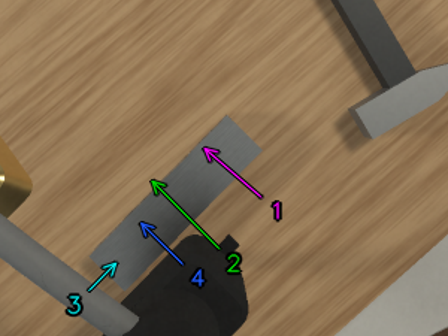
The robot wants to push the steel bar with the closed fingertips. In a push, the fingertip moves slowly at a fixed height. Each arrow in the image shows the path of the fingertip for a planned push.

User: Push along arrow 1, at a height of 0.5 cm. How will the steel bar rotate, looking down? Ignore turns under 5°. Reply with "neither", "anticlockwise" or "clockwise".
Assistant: anticlockwise
